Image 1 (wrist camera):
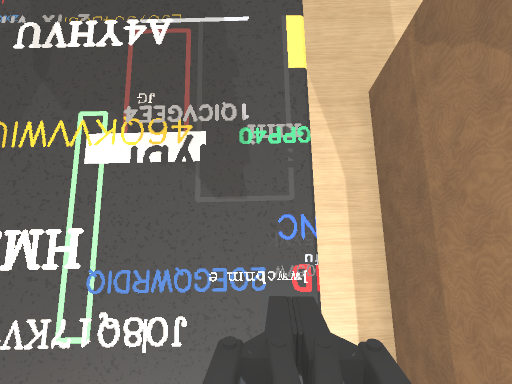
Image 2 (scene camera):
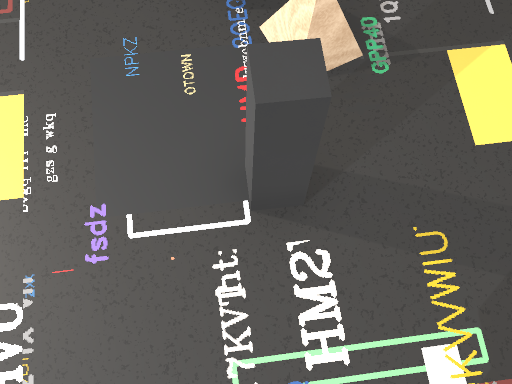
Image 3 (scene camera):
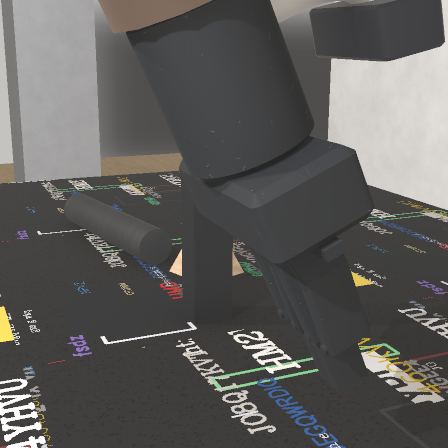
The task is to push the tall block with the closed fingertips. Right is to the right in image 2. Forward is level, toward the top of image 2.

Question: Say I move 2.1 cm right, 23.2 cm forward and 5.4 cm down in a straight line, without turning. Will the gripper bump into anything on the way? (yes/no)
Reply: yes
